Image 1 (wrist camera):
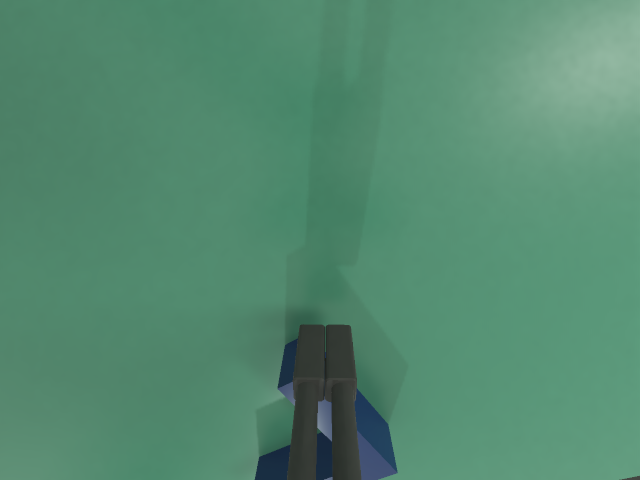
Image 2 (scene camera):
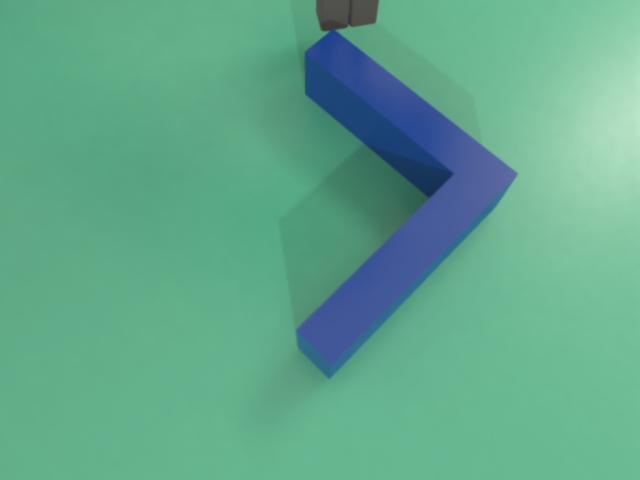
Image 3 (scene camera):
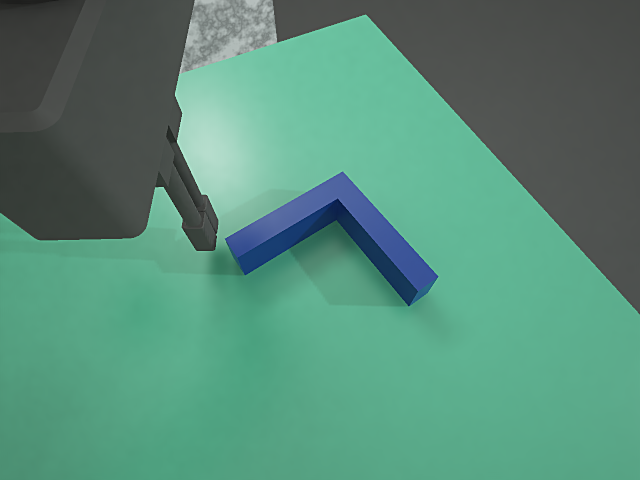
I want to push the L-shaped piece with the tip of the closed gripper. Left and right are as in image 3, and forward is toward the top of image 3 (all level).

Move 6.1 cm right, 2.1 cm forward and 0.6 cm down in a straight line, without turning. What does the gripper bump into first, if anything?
The L-shaped piece
